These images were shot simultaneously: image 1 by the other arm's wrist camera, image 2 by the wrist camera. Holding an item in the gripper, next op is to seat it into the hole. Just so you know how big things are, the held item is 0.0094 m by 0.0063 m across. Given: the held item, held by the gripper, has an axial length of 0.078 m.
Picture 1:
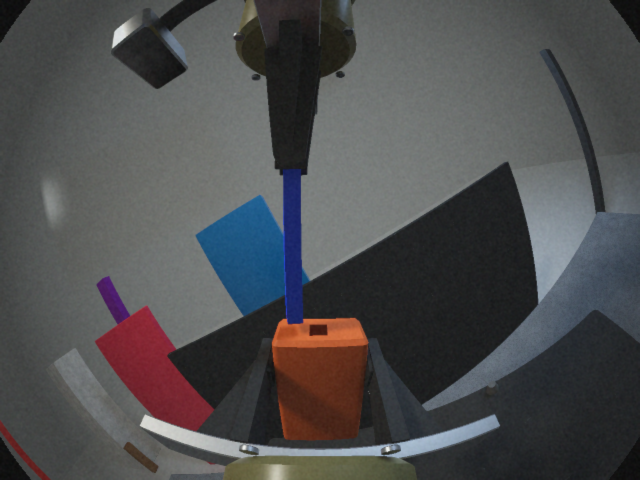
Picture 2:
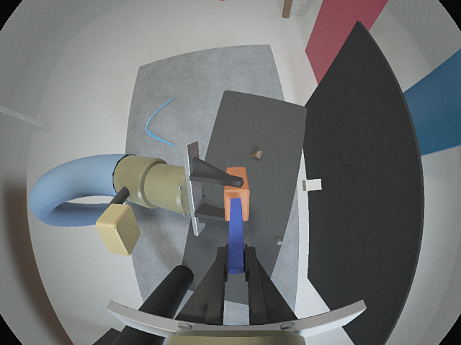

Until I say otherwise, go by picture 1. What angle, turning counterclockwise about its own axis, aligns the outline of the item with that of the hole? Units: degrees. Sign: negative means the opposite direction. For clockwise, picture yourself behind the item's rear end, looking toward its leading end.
-10
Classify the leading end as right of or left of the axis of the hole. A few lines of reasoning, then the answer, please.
Leading end at (294, 319), hole at (318, 329)
Gap along the axis ≈ 4.5 mm
Pushed straight in, it lands at (294, 329)
Its miss has a component of 23.5 px left
Scale that way ≈ 2.37 px/mm
Offset = 23.5 / 2.37 = 9.9 mm
Answer: Left
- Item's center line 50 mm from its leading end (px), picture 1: (291, 197)
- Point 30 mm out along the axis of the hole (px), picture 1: (317, 260)
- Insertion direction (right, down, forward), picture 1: [0.01, 1.00, 0.08]
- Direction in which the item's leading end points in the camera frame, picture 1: [0.01, 1.00, 0.08]
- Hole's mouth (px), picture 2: (235, 206)
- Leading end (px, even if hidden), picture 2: (236, 200)
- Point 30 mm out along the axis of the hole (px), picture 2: (235, 226)
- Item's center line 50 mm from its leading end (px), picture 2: (236, 238)
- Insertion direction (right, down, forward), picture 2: [0.02, -0.38, 0.93]
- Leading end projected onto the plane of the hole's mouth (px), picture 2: (236, 198)
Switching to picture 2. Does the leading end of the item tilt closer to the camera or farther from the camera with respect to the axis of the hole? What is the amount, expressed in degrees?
0°
